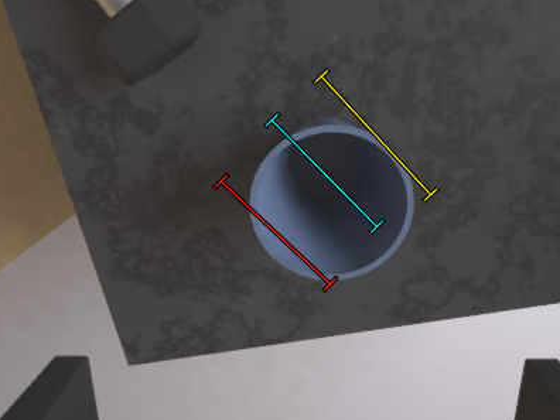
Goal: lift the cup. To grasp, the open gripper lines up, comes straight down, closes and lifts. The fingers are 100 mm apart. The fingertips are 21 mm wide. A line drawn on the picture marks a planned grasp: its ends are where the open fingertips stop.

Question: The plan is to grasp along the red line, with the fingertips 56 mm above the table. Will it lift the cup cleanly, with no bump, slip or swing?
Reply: No.
